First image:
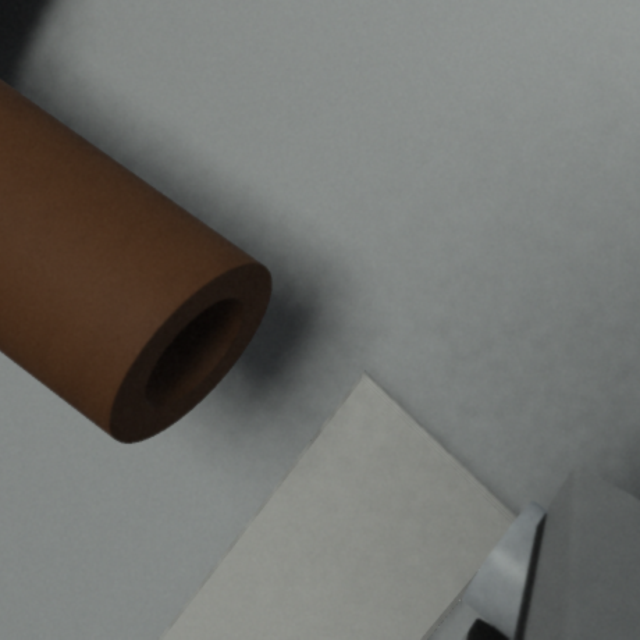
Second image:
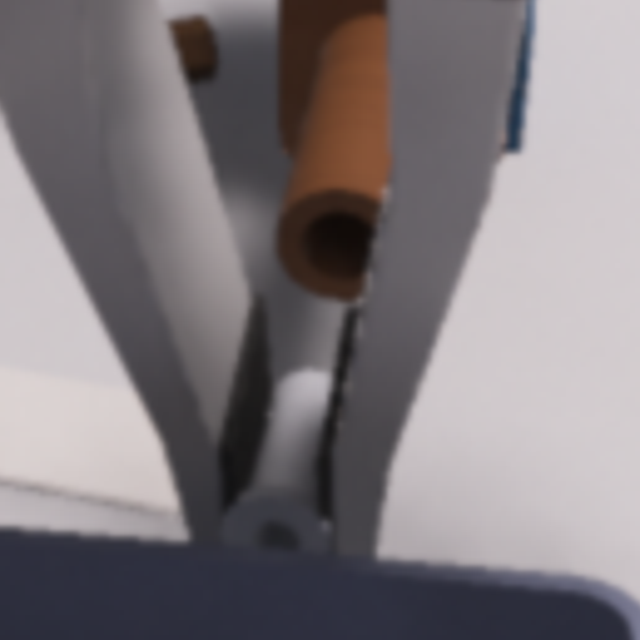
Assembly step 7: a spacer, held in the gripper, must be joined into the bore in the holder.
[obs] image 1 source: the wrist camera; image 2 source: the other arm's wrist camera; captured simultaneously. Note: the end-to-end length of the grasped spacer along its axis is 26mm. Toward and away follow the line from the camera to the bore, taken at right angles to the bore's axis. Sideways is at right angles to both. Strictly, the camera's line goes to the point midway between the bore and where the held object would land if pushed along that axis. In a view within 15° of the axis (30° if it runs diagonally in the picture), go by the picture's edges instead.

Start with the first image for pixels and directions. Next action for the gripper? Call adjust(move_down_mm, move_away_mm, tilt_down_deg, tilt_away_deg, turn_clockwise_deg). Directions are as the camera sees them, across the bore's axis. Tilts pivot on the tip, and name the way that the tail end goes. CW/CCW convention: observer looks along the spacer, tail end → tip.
adjust(1.5, -2.2, -2, -1, 0)
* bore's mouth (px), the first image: (196,352)
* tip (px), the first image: (498,549)
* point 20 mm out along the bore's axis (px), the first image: (380,487)
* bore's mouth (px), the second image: (341,246)
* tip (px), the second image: (313,401)
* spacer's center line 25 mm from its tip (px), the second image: (278,532)
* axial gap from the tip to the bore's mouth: 31 mm
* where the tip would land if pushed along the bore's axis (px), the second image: (342,263)
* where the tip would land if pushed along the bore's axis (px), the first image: (216,343)
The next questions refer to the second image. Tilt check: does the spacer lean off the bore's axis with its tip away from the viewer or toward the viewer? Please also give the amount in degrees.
toward, 1°
